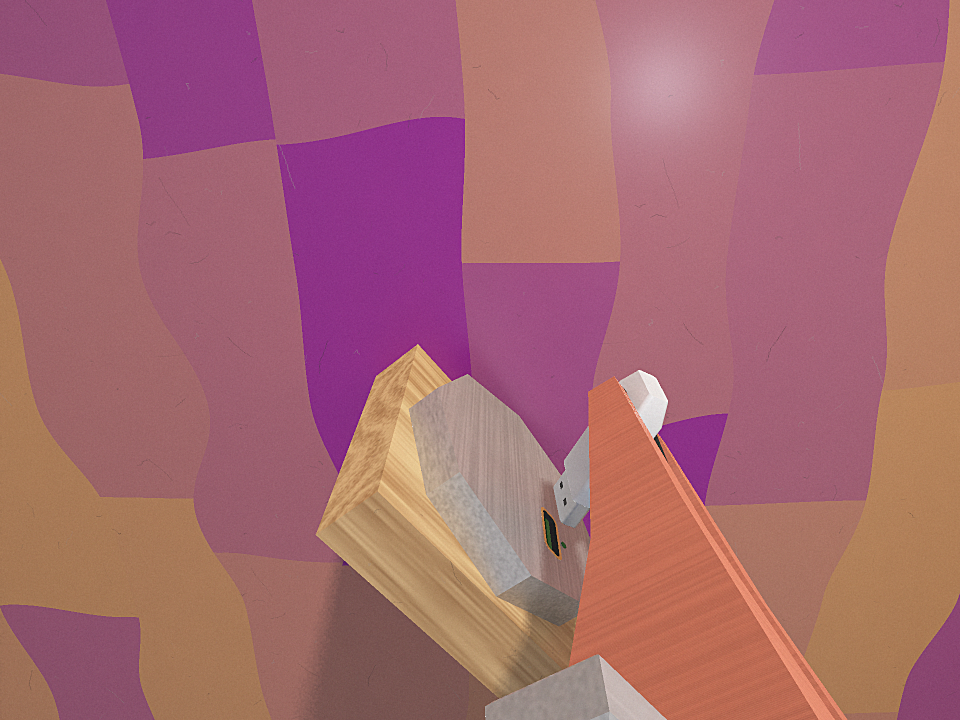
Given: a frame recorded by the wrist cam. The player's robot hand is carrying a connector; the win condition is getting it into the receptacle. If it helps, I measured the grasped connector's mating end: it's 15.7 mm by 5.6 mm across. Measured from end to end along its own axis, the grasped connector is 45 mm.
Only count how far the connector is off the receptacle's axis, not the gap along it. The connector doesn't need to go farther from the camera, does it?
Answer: No, it doesn't.
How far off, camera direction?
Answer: 3.0 mm too far from the camera.
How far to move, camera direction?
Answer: 3.0 mm toward the camera.
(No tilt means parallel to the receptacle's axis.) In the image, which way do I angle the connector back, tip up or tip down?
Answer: Tip up
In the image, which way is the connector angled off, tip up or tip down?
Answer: Tip down
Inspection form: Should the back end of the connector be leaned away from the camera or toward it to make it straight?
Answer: The back end should be leaned 17.1° away from the camera.
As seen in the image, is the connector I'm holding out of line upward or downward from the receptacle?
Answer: upward
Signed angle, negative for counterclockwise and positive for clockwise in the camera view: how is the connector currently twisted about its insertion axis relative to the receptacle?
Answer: -5.7°
